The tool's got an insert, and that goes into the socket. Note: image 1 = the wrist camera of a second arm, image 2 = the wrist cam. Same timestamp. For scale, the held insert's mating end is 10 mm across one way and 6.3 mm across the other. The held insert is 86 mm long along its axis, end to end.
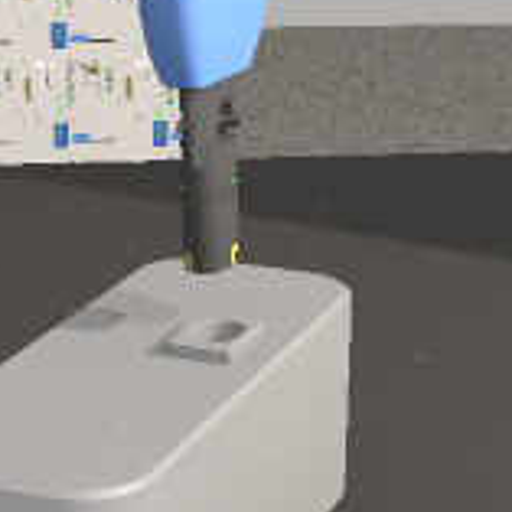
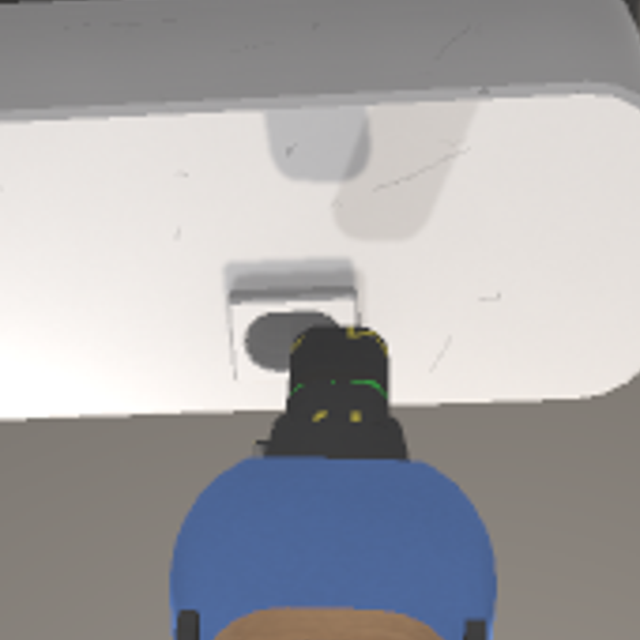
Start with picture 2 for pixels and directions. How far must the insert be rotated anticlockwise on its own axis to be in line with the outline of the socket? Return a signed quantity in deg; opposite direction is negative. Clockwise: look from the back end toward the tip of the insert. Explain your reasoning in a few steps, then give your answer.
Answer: Across its tip, its midline runs from (294, 351) to (385, 353)
Matched to the socket, that would run from (294, 354) to (385, 350)
So it's rolled about 4° clockwise
Final answer: 4
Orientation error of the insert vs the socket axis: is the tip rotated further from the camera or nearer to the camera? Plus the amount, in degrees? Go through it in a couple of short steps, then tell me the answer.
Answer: If it were straight, the insert would be seen about 29° from end-on
It's seen about 27° from end-on
Its back end leans 29 - 27 = 2° nearer to the camera, so its tip points further from the camera
Final answer: further, 2°
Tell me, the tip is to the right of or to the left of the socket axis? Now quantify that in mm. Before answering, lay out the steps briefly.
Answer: Tip at (339, 352), socket at (294, 341)
Gap along the axis ≈ 8.1 mm
Pushed straight in, it lands at (340, 315)
Its miss has a component of 45.3 px to the right
Scale that way ≈ 9.36 px/mm
Offset = 45.3 / 9.36 = 4.8 mm
Final answer: right, 4.8 mm
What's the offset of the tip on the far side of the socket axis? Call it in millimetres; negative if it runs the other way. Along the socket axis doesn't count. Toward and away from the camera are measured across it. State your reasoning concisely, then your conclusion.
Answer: Picture 2: tip at (339, 352), socket at (294, 341)
Picture 1: tip at (211, 264), socket at (216, 330)
Let g be the gap along the axis, d the offset away from picture 2's camera, and s the offset to the right in picture 2
s ≈ 4.8 mm
In picture 2 it looks 0.8 mm out along the axis: 0.48 g + 0.88 d - 0.02 s = 0.8
In picture 1 it looks 9.5 mm out along the axis: 0.95 g - 0.15 d + 0.29 s = 9.5
Solving: g = 8.0 mm, d = -3.3 mm
Final answer: -3.3
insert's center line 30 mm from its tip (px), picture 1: (205, 57)
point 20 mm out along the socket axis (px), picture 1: (217, 195)
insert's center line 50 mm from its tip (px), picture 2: (331, 633)
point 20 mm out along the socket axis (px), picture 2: (287, 438)
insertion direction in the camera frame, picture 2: [0.04, -0.61, 0.79]
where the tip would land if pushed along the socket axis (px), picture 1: (211, 317)
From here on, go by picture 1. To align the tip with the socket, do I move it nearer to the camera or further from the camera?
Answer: nearer
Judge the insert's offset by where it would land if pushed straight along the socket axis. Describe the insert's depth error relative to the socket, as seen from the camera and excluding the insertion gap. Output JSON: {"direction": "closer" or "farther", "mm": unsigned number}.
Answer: {"direction": "farther", "mm": 5.8}
